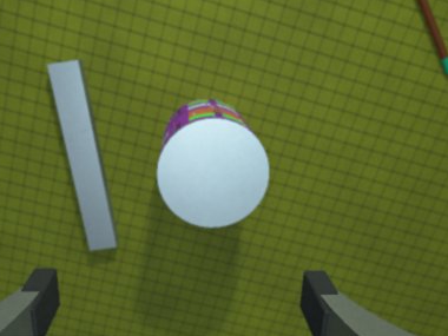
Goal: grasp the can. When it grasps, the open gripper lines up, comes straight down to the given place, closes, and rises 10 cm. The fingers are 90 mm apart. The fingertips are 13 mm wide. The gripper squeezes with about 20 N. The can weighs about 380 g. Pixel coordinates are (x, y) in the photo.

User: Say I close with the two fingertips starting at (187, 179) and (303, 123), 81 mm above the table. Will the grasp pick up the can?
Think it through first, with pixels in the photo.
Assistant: Way in: a finger hits the can at (182, 204).
Answer: No.
